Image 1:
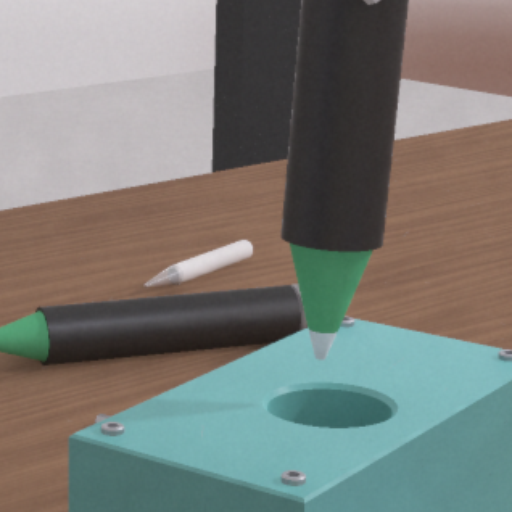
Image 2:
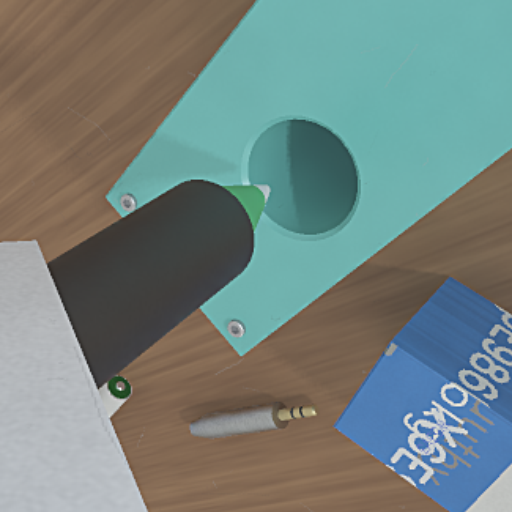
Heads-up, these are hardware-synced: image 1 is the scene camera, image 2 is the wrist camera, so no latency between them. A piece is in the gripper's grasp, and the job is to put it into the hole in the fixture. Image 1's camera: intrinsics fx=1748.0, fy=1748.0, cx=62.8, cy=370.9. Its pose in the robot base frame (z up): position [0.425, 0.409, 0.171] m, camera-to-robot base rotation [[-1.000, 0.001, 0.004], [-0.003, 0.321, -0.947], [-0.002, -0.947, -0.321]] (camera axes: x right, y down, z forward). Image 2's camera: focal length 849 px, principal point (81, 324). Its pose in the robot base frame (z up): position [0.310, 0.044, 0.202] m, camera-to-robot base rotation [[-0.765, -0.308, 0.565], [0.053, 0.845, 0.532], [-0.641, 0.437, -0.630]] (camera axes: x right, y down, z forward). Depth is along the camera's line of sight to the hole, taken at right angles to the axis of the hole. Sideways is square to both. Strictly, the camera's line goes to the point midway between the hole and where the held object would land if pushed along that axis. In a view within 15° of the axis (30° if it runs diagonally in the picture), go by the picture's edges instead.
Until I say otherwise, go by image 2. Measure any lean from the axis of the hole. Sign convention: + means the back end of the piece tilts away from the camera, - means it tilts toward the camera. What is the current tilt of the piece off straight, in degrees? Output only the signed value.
-3
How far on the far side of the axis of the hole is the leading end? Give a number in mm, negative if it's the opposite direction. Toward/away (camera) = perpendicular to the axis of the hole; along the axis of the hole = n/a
+1.0
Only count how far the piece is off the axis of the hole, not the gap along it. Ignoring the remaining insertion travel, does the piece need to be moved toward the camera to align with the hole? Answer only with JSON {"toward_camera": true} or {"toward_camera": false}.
{"toward_camera": true}
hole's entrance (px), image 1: (329, 404)
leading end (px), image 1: (320, 358)
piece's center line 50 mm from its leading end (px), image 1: (347, 82)
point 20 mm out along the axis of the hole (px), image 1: (335, 299)
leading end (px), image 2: (265, 189)
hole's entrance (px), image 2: (298, 180)
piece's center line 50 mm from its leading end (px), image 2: (106, 301)
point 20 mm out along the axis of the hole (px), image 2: (242, 218)
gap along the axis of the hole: 8.6 mm
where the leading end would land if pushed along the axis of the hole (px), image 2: (288, 174)
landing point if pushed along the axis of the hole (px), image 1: (318, 403)
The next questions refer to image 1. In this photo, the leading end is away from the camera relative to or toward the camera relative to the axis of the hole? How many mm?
away, 0.4 mm
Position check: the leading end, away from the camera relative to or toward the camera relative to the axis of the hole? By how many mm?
away, 0.4 mm
